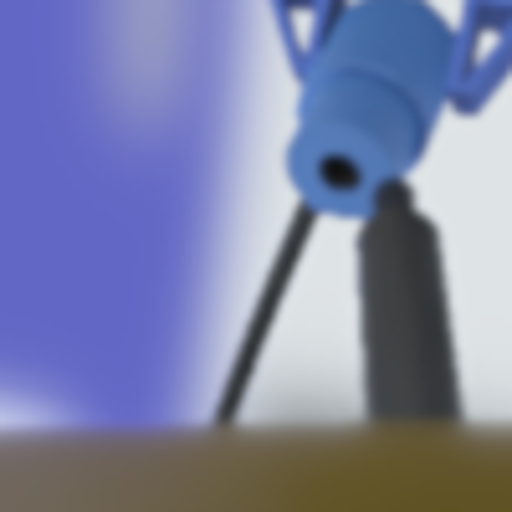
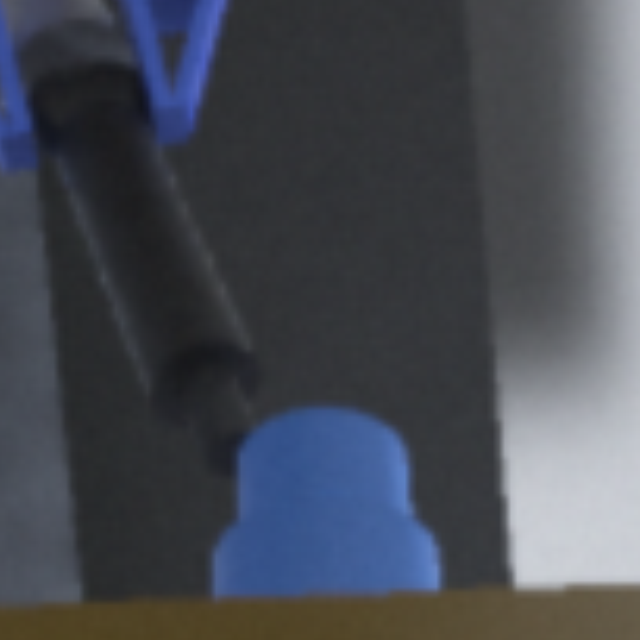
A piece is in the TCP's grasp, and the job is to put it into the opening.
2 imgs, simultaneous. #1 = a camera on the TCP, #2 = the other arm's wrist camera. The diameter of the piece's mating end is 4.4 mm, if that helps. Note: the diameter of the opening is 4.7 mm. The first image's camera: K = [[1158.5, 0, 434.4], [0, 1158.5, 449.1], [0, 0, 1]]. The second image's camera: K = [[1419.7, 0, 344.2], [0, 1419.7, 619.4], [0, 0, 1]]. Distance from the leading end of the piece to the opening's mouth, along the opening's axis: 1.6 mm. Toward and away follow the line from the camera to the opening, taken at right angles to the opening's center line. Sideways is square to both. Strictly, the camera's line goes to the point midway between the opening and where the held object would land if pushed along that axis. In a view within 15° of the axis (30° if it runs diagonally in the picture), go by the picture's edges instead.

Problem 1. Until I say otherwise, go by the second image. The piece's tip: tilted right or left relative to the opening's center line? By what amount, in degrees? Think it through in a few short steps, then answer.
Tip at (235, 455)
50 mm back along its center line: (69, 63)
If it were straight, that would be at (239, 31)
The difference has a component of 170.5 px left
At about 11.3 px/mm, that's 170.5 / 11.3 = 15.1 mm
Its back end leans asin(15.1 / 50) = 18° that way, so its tip points right
So: 18° right
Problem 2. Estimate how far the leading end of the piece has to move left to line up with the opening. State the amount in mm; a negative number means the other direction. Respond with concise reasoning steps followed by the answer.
Tip at (235, 455), opening at (321, 466)
Gap along the axis ≈ 1.6 mm
Pushed straight in, it lands at (234, 473)
Its miss has a component of 87.1 px left
Scale that way ≈ 14.62 px/mm
Offset = 87.1 / 14.62 = 6.0 mm
So: -6.0
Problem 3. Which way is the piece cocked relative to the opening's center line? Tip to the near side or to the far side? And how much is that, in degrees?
2° to the near side
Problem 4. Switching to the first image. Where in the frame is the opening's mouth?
(339, 173)
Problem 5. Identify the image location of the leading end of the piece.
(394, 194)
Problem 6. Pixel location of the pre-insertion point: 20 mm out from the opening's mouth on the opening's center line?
(276, 304)
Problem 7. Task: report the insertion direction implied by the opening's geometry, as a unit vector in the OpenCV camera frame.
[0.23, -0.73, 0.64]
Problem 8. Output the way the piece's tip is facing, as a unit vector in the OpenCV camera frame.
[-0.08, -0.76, 0.64]
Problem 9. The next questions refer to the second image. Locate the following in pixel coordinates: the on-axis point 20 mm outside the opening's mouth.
(314, 266)
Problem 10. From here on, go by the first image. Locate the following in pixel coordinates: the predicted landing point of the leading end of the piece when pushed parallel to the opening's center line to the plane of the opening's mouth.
(398, 184)
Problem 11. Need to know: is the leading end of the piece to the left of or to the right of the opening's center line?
Right
